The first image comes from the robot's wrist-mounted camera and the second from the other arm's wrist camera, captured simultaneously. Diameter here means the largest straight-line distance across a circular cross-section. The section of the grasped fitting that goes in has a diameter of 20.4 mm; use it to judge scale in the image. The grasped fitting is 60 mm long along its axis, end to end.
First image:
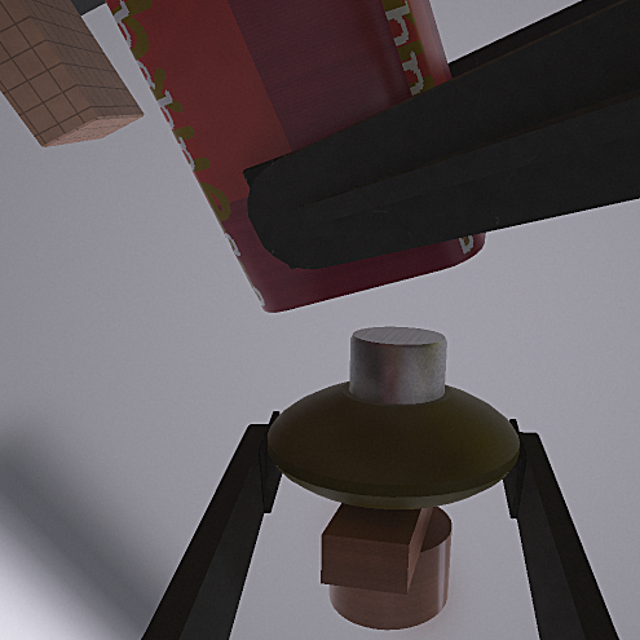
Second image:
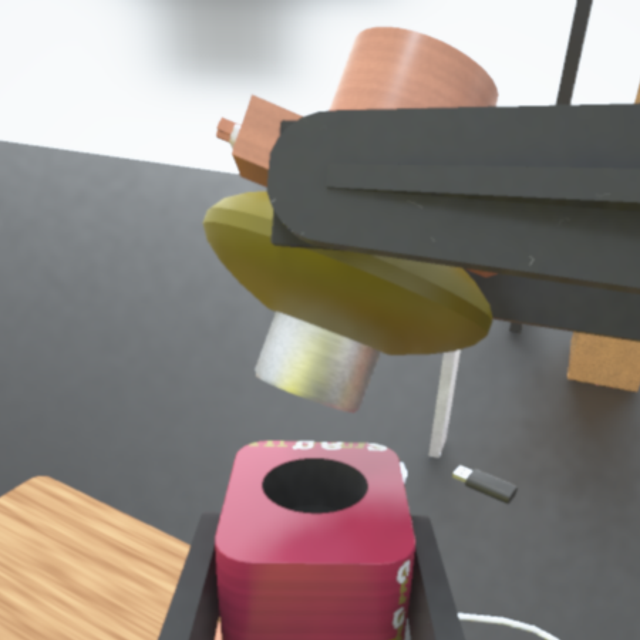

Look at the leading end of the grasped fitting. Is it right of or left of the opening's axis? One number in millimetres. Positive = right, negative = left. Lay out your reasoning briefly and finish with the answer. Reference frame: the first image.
Leading end at x=399, y=335, opening at x=365, y=256
Gap along the axis ≈ 19.2 mm
Pushed straight in, it lands at x=366, y=253
Its miss has a component of 2.2 px right
Scale that way ≈ 5.12 px/mm
Offset = 2.2 / 5.12 = 0.4 mm
So: 0.4

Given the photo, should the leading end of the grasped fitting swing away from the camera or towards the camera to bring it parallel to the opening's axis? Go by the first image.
Towards

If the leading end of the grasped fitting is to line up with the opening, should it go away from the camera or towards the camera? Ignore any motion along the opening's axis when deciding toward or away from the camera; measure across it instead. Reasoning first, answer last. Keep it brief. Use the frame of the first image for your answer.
The first image: leading end at x=399, y=335, opening at x=365, y=256
The second image: leading end at x=306, y=393, opening at x=315, y=483
Let g be the gap along the axis, d the offset away from the first image's camera, and s the offset to the right in the first image
s ≈ 0.4 mm
In the first image it looks 17.8 mm out along the axis: 0.96 g - 0.29 d = 17.8
In the second image it looks -2.1 mm across the axis (right is positive): -0.94 d - 0.35 s = -2.1
Solving: g = 19.2 mm, d = 2.1 mm
So: Towards
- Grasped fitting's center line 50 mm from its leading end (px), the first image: x=390, y=551
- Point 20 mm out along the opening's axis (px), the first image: x=400, y=342
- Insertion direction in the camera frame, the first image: [-0.31, -0.84, -0.44]
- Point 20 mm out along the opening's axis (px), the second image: x=317, y=390
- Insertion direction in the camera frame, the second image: [-0.05, 0.89, 0.45]
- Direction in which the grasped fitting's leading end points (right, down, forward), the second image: [-0.36, 0.93, 0.10]
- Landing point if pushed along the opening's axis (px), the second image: x=304, y=482
